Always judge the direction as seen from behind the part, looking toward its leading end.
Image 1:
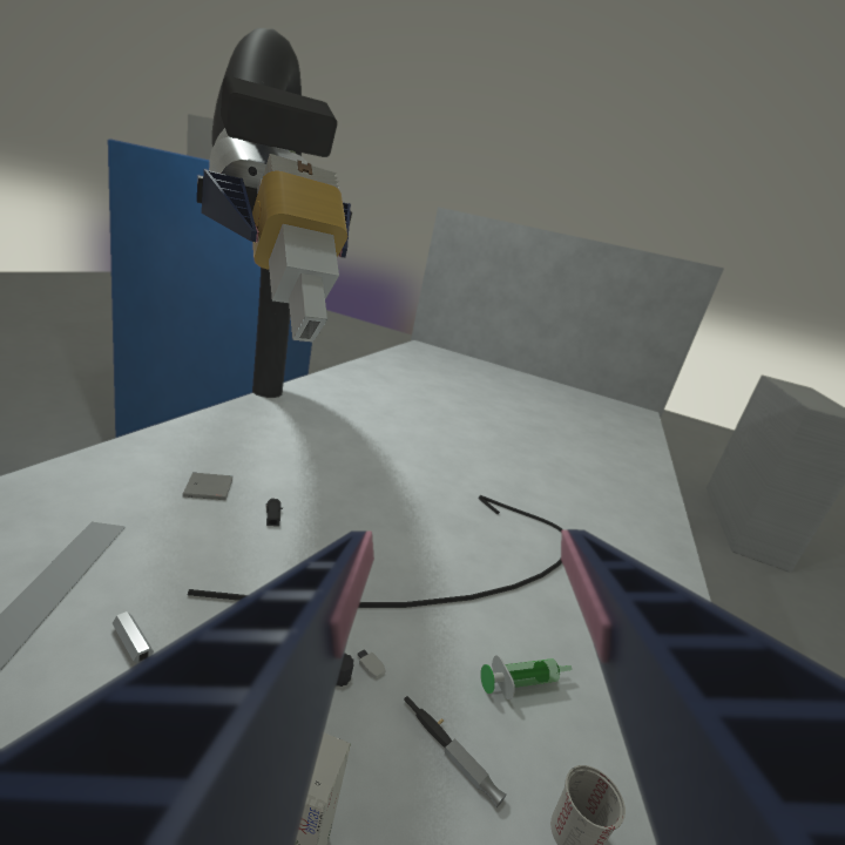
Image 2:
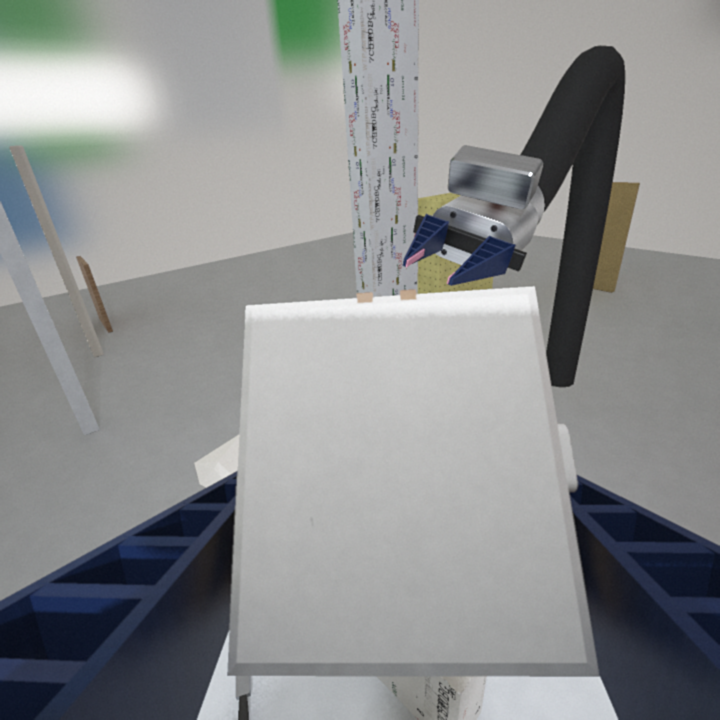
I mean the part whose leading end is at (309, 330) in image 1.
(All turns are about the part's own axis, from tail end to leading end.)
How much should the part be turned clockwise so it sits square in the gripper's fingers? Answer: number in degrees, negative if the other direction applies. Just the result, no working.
2
